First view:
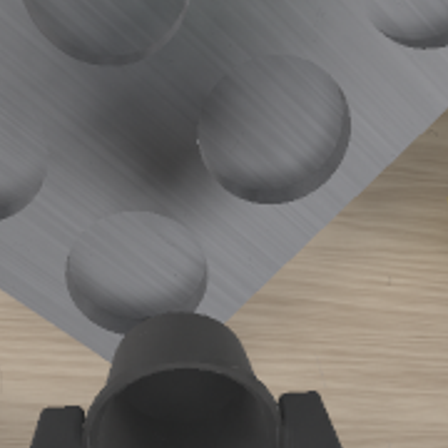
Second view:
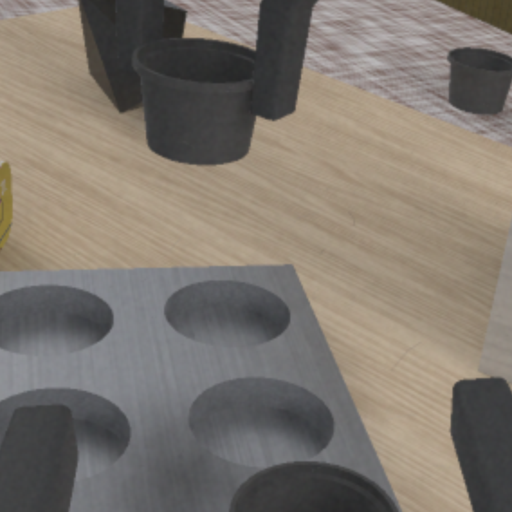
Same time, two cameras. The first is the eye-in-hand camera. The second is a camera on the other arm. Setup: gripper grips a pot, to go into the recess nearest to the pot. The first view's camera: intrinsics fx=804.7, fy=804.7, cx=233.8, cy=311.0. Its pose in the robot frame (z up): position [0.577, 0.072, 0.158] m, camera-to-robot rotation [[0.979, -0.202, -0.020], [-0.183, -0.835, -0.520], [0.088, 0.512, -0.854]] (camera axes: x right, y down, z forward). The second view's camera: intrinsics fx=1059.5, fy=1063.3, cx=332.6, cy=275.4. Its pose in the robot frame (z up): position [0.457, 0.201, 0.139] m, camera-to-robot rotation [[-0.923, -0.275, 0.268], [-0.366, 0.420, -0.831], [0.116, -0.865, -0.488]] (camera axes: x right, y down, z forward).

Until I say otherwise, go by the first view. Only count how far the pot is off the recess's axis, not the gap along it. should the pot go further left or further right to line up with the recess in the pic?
further left
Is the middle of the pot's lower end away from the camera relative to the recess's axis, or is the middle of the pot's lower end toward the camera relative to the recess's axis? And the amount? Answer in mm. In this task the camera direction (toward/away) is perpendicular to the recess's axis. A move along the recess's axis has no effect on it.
toward, 6 mm
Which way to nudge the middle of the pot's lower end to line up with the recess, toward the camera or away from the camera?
away
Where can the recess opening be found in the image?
(137, 276)
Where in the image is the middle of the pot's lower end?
(180, 369)
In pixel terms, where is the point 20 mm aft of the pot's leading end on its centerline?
(184, 442)
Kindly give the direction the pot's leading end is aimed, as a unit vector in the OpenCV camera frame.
[-0.09, -0.51, 0.85]
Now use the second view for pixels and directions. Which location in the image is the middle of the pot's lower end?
(198, 144)
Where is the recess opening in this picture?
(227, 312)
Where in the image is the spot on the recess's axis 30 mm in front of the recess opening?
(236, 208)
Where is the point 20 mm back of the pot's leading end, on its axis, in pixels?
(203, 63)
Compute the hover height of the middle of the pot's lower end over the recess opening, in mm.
46 mm
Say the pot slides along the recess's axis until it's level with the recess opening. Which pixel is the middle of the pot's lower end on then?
(189, 307)
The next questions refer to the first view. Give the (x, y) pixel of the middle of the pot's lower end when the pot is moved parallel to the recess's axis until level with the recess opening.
(174, 254)
